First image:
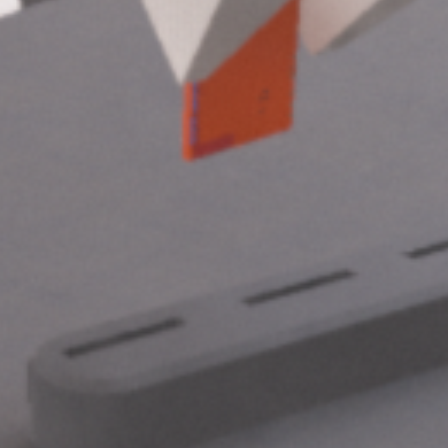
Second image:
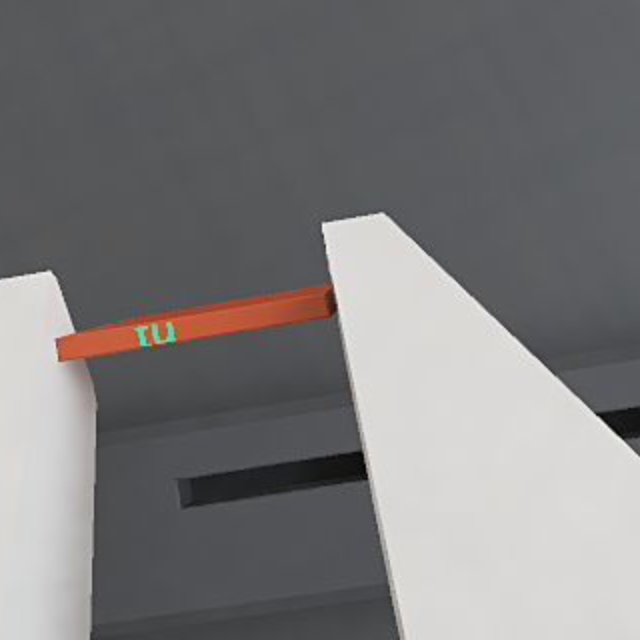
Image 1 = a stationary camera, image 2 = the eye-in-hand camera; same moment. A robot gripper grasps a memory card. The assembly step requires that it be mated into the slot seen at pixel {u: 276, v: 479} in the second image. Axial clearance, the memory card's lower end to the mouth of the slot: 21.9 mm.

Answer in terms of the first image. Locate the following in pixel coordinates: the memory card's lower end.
(237, 144)
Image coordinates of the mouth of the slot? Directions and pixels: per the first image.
(298, 286)
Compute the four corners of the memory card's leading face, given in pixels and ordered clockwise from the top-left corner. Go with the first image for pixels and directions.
(181, 158), (284, 125), (291, 129), (188, 162)
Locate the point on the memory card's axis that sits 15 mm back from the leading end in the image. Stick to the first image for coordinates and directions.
(241, 68)
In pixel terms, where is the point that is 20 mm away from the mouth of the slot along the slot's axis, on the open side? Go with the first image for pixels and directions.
(303, 182)
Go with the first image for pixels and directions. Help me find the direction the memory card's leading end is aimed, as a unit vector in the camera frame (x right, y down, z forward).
[0.02, 0.78, 0.63]
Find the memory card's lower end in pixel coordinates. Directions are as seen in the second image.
(237, 309)
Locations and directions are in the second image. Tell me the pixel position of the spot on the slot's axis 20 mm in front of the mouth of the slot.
(267, 490)
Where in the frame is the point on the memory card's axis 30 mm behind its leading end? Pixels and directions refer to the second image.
(192, 326)
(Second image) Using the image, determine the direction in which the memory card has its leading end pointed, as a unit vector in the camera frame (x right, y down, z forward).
[0.21, 0.07, 0.98]
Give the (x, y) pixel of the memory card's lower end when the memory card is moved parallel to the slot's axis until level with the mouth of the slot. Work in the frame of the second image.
(252, 322)
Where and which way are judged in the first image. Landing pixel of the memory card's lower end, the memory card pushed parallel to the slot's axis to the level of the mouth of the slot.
(234, 255)
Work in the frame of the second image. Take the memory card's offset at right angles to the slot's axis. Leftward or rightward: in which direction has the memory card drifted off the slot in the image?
Leftward
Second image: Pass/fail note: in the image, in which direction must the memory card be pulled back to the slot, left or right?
Right
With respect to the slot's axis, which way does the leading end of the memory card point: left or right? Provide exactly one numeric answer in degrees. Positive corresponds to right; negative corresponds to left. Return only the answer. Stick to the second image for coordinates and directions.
2.8
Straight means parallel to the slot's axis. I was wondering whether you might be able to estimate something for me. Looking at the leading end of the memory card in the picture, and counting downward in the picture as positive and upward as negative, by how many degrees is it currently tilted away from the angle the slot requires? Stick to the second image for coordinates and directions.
-7.4°
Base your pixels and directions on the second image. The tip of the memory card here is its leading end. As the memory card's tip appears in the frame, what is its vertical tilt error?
Tip tilted up
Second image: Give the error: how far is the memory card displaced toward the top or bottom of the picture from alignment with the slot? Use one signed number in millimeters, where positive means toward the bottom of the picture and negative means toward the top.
-19.7 mm
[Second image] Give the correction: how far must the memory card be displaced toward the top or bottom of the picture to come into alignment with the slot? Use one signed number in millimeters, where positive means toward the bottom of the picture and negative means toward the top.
+19.7 mm
